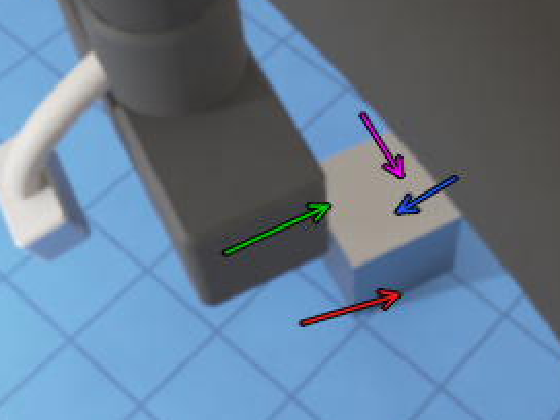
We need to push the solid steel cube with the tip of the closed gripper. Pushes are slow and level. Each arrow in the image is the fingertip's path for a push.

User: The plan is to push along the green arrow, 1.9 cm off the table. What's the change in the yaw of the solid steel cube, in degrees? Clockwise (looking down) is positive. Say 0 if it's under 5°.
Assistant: 11
